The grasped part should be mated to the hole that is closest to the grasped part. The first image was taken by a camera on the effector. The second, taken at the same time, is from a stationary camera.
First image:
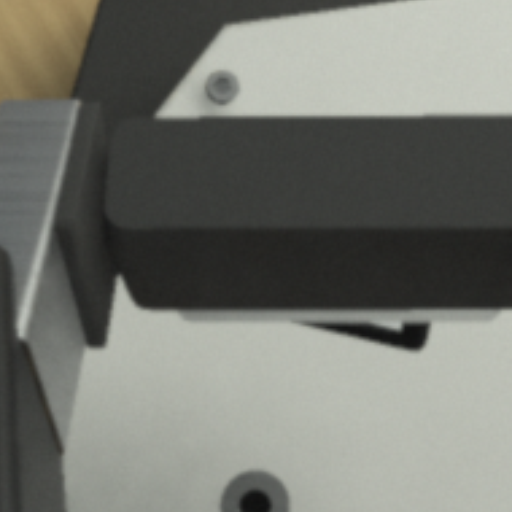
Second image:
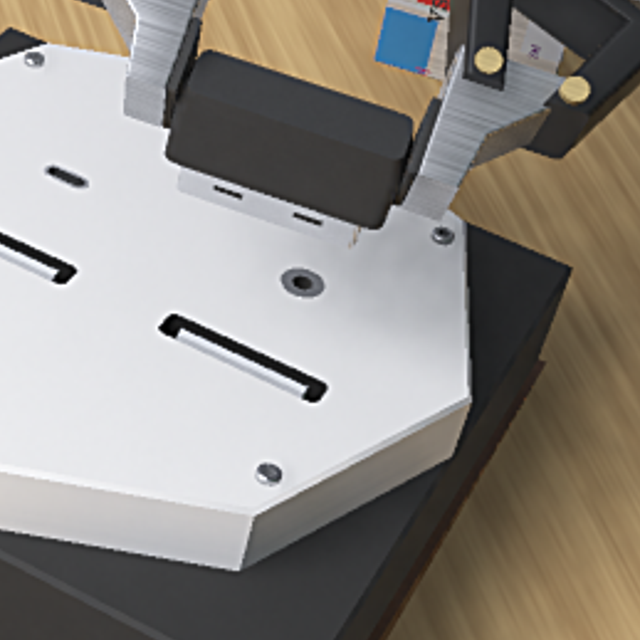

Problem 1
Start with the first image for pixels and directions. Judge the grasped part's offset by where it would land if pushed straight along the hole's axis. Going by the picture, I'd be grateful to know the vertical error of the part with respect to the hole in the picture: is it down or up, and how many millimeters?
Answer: Down, 2.8 mm

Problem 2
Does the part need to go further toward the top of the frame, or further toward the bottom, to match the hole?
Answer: Further toward the top

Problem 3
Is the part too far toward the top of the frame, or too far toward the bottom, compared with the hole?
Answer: Too far toward the bottom

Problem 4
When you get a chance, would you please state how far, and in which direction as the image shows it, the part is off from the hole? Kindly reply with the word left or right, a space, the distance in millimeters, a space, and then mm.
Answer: right 2.1 mm

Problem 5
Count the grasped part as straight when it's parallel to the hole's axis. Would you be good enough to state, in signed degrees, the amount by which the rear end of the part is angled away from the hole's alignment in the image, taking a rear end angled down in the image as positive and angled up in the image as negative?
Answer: -14.5°

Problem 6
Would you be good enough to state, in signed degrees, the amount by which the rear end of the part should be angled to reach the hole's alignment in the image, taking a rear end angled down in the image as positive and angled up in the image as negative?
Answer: +14.5°

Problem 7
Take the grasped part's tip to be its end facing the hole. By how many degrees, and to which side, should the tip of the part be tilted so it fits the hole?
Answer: 3.9° to the left

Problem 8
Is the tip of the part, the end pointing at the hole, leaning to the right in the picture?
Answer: Yes

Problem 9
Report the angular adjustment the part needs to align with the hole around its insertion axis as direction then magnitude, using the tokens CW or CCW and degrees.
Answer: CW 12.8

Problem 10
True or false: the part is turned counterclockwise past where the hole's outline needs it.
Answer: True
